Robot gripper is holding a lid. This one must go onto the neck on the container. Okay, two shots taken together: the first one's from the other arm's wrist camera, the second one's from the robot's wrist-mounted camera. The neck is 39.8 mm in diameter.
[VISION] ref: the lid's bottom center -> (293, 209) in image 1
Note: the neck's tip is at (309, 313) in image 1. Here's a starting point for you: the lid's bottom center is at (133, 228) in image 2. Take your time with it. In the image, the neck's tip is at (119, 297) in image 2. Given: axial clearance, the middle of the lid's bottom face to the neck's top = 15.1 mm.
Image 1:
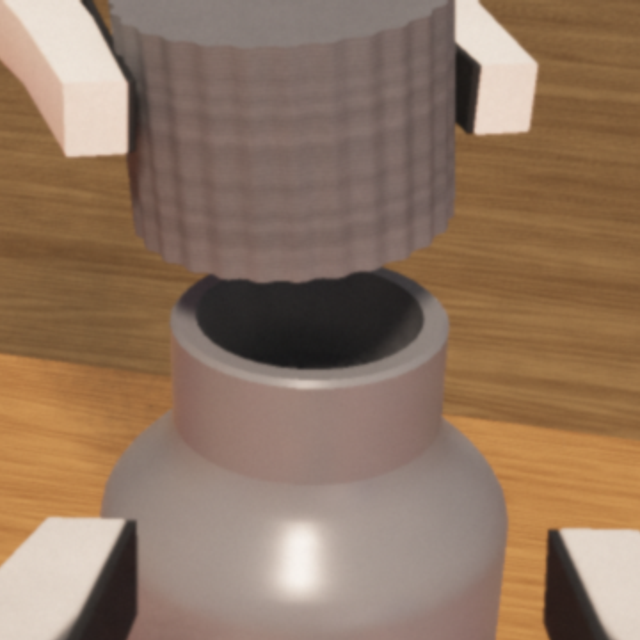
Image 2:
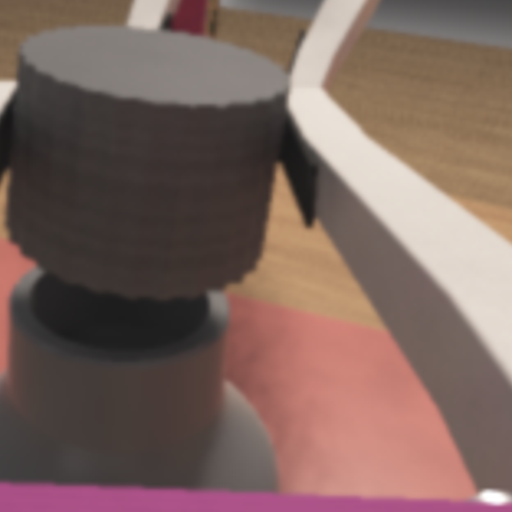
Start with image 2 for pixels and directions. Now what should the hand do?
Swing the lid's top 4 deg to the left, pivoting on its bottom. Move the lid 1.9 mm to the left and 2.7 mm further from the camera. Then slide it straight on.
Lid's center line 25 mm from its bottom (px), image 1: (284, 32)
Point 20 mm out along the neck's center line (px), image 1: (313, 182)
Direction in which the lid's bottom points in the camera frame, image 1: [0.05, 0.84, 0.54]
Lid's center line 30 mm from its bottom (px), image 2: (154, 63)
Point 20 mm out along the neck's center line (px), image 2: (124, 194)
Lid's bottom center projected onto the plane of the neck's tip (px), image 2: (129, 305)
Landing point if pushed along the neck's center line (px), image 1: (291, 306)
